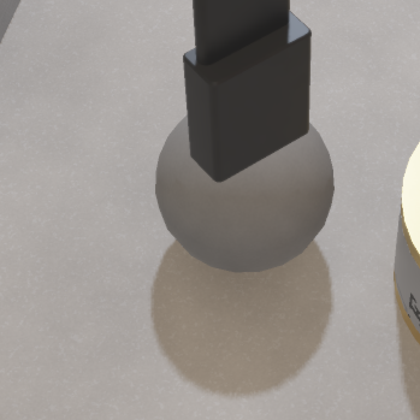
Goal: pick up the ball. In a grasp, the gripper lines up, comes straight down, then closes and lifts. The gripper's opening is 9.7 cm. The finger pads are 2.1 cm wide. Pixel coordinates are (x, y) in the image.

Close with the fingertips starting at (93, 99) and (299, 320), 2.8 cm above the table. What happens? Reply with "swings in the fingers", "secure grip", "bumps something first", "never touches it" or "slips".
secure grip
